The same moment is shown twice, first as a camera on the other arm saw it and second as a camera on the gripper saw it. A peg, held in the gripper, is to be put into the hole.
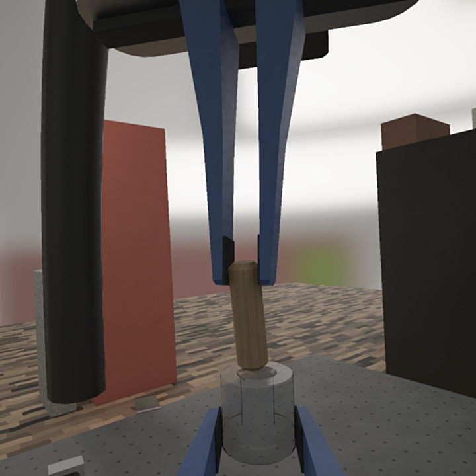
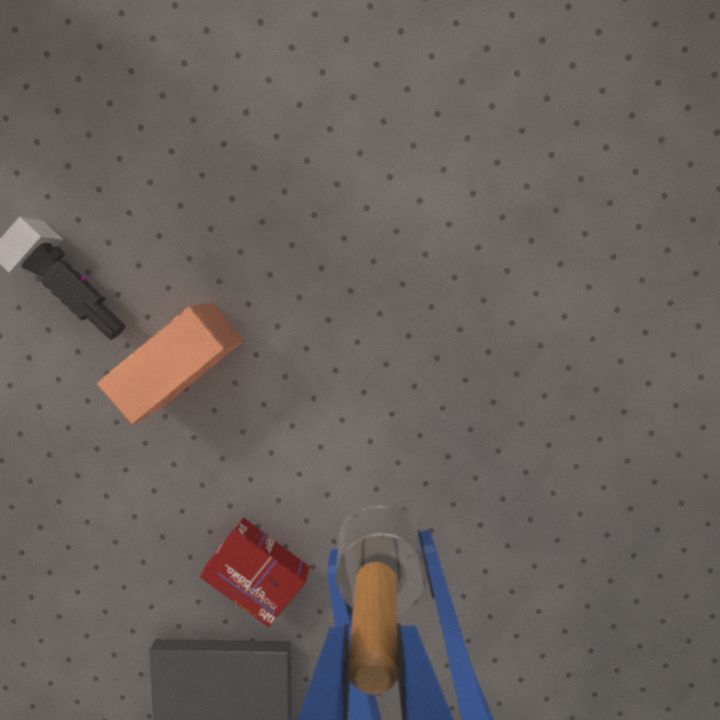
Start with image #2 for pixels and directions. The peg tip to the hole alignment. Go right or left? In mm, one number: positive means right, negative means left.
1.3

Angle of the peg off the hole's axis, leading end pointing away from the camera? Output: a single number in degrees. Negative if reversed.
-5

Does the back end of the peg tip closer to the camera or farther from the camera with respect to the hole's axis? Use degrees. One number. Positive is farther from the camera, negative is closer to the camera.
5

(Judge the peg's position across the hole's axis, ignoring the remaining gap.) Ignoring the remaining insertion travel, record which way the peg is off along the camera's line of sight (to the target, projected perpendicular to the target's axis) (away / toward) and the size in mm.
Toward, 1.1 mm
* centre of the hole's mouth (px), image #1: (256, 372)
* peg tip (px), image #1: (253, 366)
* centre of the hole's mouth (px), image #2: (381, 576)
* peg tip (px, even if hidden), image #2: (376, 575)
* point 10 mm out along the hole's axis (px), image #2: (382, 597)
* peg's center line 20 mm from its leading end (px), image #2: (374, 627)
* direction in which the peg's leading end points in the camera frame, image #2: [0.05, -0.23, 0.97]
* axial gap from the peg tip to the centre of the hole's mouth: 1.4 mm
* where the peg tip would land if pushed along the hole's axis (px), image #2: (376, 573)
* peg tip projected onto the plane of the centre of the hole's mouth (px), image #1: (253, 370)
